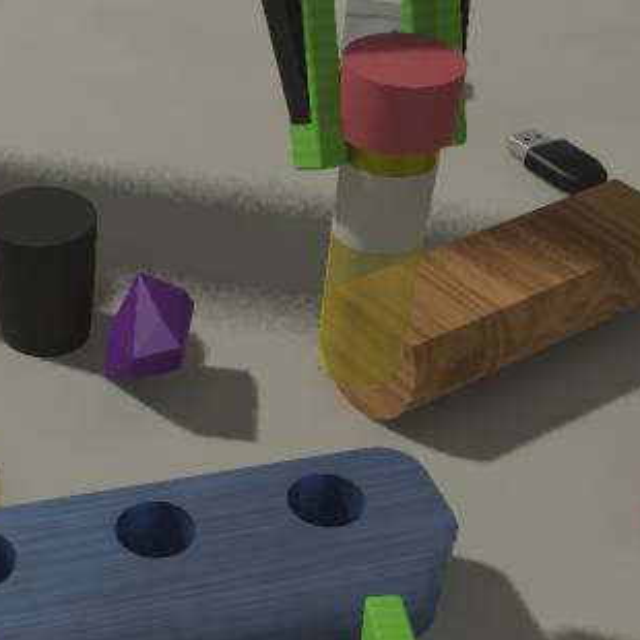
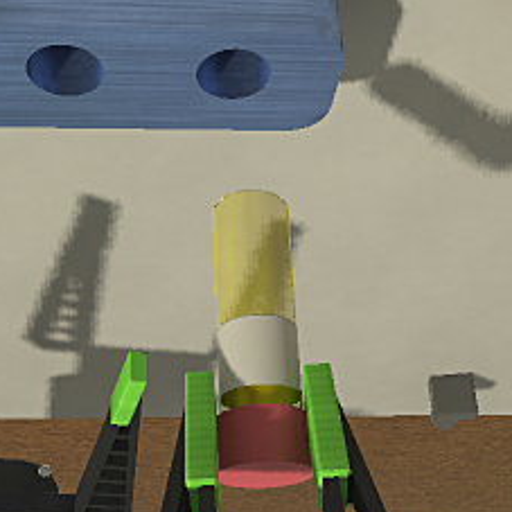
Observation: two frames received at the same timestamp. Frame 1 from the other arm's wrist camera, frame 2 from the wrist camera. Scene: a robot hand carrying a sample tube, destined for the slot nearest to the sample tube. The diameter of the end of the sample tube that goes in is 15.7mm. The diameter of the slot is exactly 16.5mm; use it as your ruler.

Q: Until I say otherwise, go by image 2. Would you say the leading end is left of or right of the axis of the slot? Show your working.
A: Leading end at [250, 207], slot at [233, 74]
Gap along the axis ≈ 34.0 mm
Pushed straight in, it lands at [240, 76]
Its miss has a component of 6.8 px right
Scale that way ≈ 4.5 px/mm
Offset = 6.8 / 4.5 = 1.5 mm
So: Right
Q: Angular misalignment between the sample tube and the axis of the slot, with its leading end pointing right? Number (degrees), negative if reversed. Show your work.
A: Leading end at [250, 207]
50 mm back along its center line: [262, 437]
If it were straight, that would be at [268, 437]
The difference has a component of 5.3 px left
At about 5.33 px/mm, that's 5.3 / 5.33 = 1.0 mm
Its rear end leans asin(1.0 / 50) = 1° that way, so its leading end points right
So: 1
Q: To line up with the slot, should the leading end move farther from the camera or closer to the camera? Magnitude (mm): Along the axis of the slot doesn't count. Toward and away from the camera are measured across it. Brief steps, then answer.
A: Image 2: leading end at [250, 207], slot at [233, 74]
Image 1: leading end at [357, 365], slot at [326, 499]
Let g be the gap along the axis, d the offset away from image 2's camera, and s the offset to the right in image 2
s ≈ 1.5 mm
In image 2 it looks 26.6 mm out along the axis: 0.77 g + 0.64 d = 26.6
In image 1 it looks 25.5 mm out along the axis: 0.74 g - 0.55 d + 0.38 s = 25.5
Solving: g = 34.1 mm, d = 0.5 mm
So: Closer, 0.5 mm
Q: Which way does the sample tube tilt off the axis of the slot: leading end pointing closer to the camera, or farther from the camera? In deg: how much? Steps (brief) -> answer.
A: Leading end at [250, 207]
50 mm back along its center line: [262, 437]
If it were straight, that would be at [268, 437]
The difference has a component of 0.2 px farther from the camera
At about 1.58 px/mm, that's 0.2 / 1.58 = 0.1 mm
Its rear end leans asin(0.1 / 50) = 0° that way
So: 0 degrees
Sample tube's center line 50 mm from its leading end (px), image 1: [397, 105]
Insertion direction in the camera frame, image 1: [-0.03, 0.68, 0.73]
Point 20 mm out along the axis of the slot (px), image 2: [239, 150]
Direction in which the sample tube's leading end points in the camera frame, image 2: [-0.05, -0.93, 0.37]
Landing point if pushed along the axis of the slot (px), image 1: [334, 499]
